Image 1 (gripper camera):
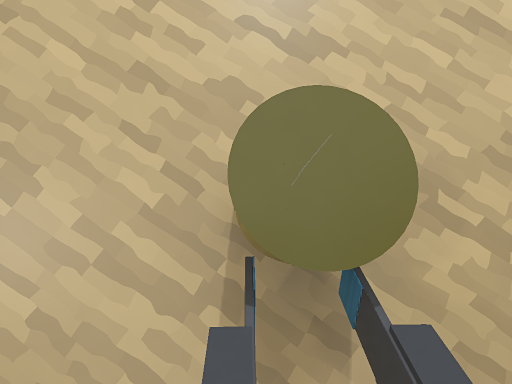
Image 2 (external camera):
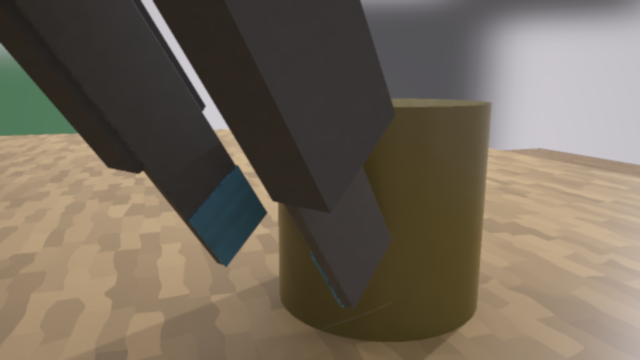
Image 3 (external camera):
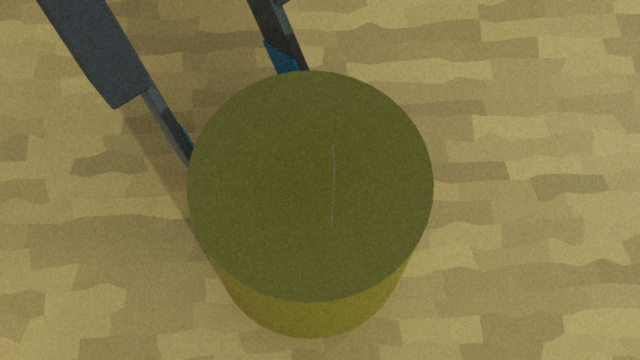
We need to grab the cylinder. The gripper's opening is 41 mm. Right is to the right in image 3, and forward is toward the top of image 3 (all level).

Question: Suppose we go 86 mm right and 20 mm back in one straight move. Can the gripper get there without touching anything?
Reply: No
